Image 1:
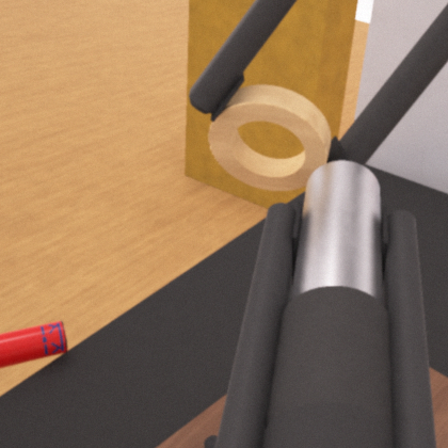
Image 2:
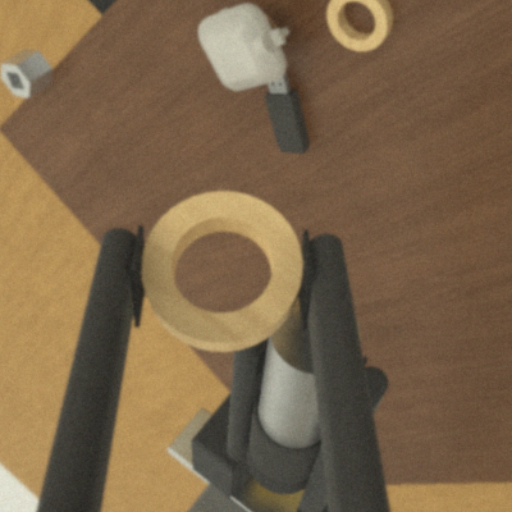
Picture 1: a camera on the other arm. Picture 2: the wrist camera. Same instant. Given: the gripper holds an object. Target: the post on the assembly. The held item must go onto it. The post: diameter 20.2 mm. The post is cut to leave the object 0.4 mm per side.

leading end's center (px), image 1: [267, 150]
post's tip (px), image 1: [343, 191]
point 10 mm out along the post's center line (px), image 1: [344, 171]
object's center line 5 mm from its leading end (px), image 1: [271, 138]
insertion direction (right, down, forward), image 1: [0.02, 0.59, -0.81]
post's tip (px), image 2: [315, 332]
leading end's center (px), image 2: [223, 276]
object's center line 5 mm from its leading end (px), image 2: [222, 268]
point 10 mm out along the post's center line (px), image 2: [321, 310]
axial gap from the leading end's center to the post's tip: 9.4 mm
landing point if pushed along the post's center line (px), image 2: [222, 297]
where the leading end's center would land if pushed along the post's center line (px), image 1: [263, 169]
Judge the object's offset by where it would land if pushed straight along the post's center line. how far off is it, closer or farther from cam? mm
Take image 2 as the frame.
farther, 5.4 mm
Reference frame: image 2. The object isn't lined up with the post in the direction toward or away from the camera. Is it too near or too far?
Too far
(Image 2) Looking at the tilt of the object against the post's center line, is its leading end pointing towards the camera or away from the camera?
away
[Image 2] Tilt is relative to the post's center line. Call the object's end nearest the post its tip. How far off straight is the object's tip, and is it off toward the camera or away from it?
12°, away from the camera
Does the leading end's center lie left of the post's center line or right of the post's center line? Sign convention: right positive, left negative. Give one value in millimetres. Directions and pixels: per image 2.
-21.7
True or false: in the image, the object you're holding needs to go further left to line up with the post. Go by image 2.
False
